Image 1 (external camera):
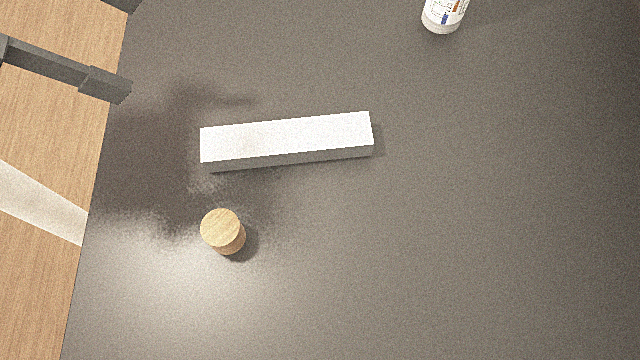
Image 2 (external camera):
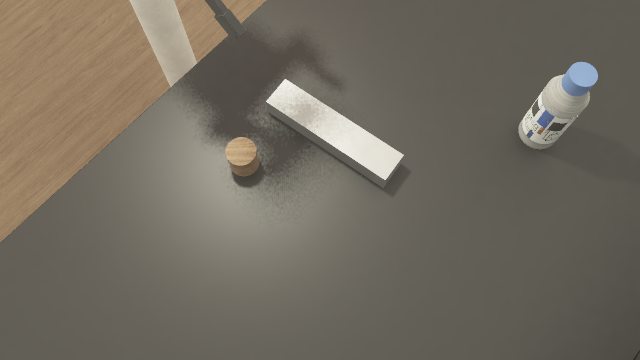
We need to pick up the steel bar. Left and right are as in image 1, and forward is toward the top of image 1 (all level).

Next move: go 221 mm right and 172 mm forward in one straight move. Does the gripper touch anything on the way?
No
